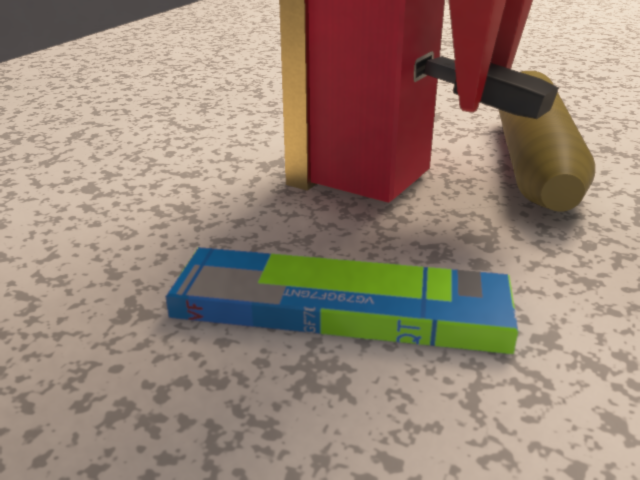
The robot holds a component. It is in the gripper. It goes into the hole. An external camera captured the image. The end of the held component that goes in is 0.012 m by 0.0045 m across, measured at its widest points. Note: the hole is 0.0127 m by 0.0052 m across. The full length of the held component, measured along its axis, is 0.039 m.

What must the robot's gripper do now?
Swing the component's back end 9.0° toward the top of the picture, pivoting on its tip. Turn it 4.8° anticlockwise, as seen from its back end. Shift the component 0.9 mm toward the bottom of the picture. Then slide it straight in.

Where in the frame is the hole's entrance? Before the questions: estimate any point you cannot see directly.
(423, 66)

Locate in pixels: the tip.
(432, 64)

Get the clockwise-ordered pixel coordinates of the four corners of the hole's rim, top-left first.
(416, 62), (432, 54), (430, 69), (414, 78)

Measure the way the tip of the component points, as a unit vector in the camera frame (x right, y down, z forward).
[-0.81, -0.41, 0.41]

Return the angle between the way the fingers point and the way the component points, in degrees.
101.0

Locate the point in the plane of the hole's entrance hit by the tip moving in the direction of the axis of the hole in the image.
(424, 63)
